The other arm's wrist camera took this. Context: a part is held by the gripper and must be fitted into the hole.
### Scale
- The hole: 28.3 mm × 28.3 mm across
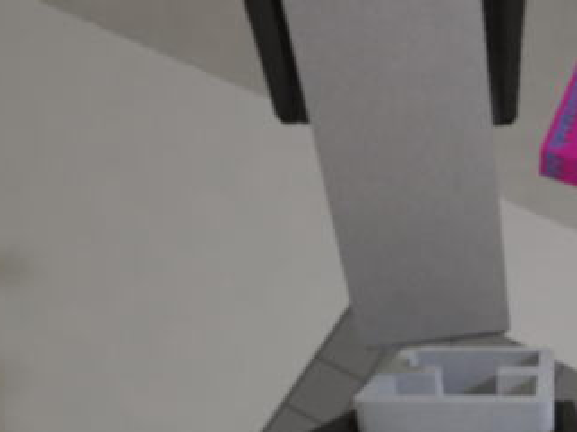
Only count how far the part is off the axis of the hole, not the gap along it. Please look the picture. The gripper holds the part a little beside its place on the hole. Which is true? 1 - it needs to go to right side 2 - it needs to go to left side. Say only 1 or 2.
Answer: 1
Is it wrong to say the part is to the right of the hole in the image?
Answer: Yes
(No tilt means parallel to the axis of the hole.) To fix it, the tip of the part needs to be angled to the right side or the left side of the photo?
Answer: It needs to be angled to the left side.
